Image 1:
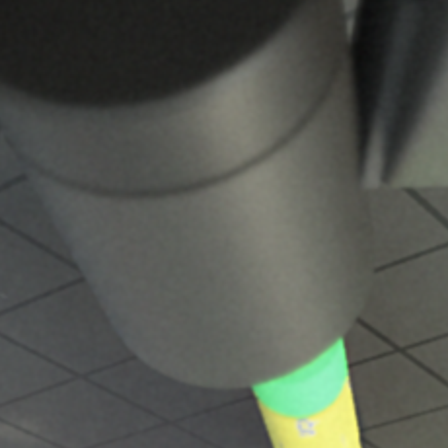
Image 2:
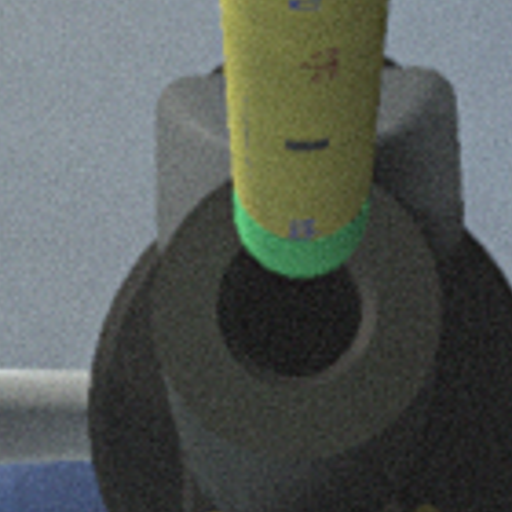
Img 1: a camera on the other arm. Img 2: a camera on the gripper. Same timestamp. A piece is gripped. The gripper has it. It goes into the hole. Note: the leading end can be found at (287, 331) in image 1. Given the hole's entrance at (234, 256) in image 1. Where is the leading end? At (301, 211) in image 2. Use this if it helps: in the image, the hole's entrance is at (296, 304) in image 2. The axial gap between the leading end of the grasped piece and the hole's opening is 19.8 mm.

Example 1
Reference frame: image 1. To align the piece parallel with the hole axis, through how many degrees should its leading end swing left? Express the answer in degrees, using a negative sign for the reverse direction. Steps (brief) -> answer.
Leading end at (287, 331)
30 mm back along its center line: (312, 423)
If it were straight, that would be at (315, 426)
The difference has a component of 2.4 px left
At about 7.44 px/mm, that's 2.4 / 7.44 = 0.3 mm
Its tail end leans asin(0.3 / 30) = 1° that way, so its leading end points right
So: 1
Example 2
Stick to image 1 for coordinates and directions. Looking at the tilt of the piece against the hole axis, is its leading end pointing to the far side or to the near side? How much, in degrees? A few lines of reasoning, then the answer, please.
Leading end at (287, 331)
30 mm back along its center line: (312, 423)
If it were straight, that would be at (315, 426)
The difference has a component of 3.4 px to the far side
At about 7.2 px/mm, that's 3.4 / 7.2 = 0.5 mm
Its tail end leans asin(0.5 / 30) = 1° that way, so its leading end points to the near side
So: near side, 1 degree
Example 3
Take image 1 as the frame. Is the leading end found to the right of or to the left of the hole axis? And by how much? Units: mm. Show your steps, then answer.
Leading end at (287, 331), hole at (234, 256)
Gap along the axis ≈ 19.8 mm
Pushed straight in, it lands at (262, 246)
Its miss has a component of 29.7 px right
Scale that way ≈ 10.02 px/mm
Offset = 29.7 / 10.02 = 3.0 mm
So: right, 3.0 mm
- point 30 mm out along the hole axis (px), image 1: (274, 375)
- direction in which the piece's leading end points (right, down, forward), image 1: [-0.19, -0.56, -0.81]
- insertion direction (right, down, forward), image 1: [-0.20, -0.57, -0.80]
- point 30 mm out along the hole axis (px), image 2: (292, 209)
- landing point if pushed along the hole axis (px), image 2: (303, 274)
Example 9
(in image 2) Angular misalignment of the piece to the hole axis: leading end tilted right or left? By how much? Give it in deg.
left, 1 degree
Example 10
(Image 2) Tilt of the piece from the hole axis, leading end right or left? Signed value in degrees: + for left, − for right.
1
